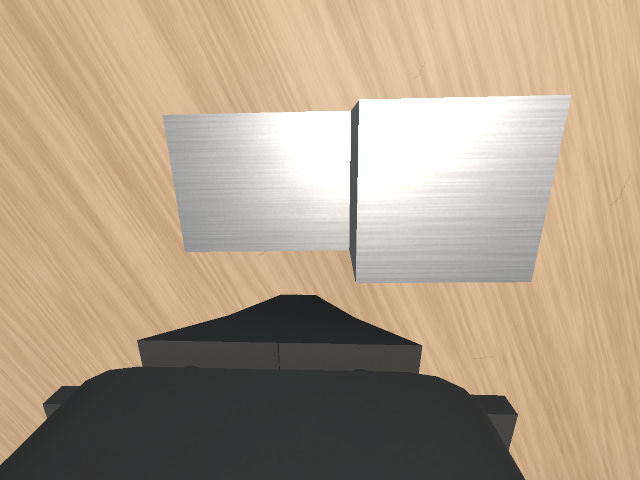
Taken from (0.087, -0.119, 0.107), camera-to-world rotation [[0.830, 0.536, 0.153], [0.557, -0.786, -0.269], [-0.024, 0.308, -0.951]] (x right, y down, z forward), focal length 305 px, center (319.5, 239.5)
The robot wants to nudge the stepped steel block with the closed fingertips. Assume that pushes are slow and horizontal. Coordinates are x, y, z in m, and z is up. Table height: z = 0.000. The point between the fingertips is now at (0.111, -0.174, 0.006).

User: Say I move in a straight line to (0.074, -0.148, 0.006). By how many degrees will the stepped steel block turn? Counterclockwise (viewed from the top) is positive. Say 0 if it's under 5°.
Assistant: -34

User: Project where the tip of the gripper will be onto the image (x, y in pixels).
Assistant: (248, 193)

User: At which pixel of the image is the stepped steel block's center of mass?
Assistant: (370, 185)

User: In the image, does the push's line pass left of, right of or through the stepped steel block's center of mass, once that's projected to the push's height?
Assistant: Left of it

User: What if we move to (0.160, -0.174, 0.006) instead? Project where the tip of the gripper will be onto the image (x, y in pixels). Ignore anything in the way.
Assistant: (402, 370)

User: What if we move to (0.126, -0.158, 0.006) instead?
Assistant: (356, 296)
